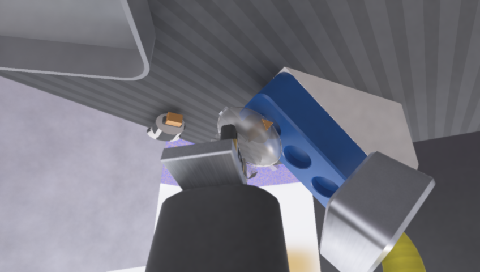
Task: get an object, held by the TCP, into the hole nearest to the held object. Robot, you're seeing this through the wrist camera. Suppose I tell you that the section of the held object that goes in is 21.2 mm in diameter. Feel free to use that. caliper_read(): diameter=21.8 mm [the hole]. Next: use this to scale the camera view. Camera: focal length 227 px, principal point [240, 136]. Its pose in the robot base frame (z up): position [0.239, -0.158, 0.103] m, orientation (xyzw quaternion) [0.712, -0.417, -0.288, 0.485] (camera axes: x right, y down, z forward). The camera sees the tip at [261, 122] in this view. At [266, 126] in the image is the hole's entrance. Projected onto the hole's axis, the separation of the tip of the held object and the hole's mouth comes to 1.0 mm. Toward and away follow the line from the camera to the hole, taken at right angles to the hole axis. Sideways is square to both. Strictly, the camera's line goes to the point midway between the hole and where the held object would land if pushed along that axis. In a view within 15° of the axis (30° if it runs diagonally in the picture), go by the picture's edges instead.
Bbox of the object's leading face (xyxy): [252, 114, 270, 130]
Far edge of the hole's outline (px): [260, 133]
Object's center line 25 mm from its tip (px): [241, 146]
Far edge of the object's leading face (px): [257, 127]
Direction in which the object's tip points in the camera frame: [0.58, -0.66, 0.48]
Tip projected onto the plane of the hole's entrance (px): [262, 122]

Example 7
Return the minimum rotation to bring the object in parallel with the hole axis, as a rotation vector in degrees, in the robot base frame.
[-2, 2, -2]

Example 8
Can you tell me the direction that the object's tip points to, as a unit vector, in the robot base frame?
[0.10, -0.60, -0.79]

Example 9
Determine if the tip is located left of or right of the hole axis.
Left

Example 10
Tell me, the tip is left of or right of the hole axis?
Left
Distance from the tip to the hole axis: 5 mm
